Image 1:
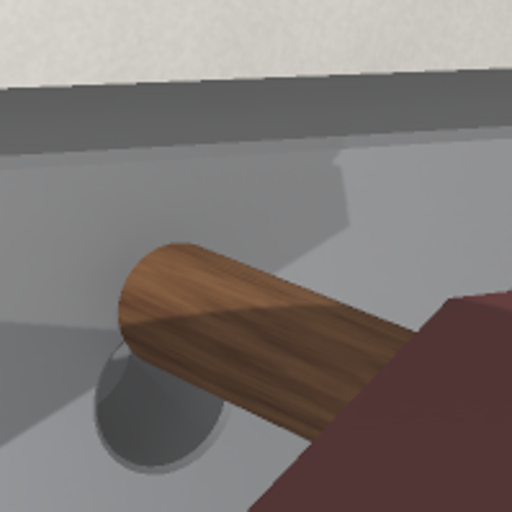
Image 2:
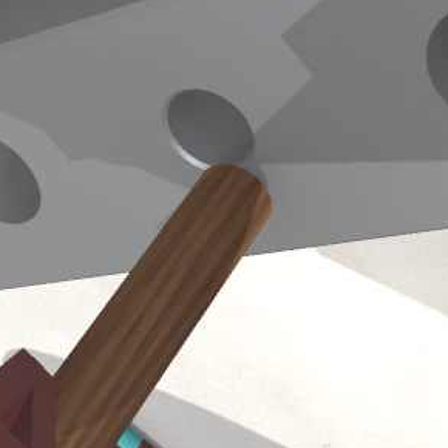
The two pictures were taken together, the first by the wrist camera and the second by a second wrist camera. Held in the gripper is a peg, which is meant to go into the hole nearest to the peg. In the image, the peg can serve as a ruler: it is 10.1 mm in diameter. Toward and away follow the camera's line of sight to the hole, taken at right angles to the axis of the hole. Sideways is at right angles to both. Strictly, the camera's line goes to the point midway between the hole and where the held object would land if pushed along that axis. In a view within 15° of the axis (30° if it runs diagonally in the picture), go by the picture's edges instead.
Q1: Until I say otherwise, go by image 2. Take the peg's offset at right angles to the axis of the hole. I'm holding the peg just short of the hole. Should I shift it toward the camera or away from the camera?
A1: I should shift it toward the camera.

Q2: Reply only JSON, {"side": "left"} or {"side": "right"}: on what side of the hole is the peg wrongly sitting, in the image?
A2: {"side": "right"}
